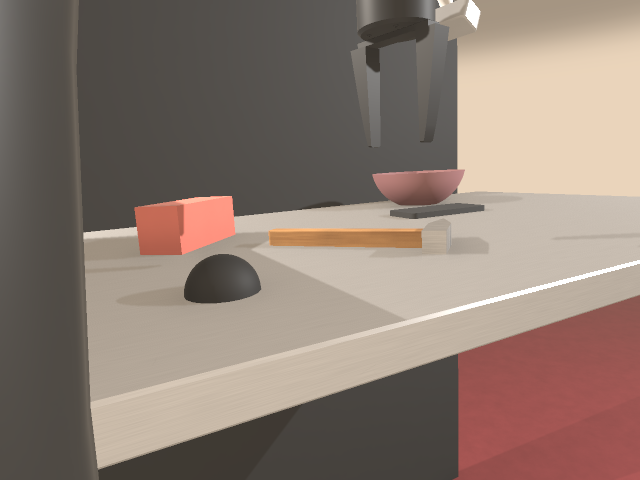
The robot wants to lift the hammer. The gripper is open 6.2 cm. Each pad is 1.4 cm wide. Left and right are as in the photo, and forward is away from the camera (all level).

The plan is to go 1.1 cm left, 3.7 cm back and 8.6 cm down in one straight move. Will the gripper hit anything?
No
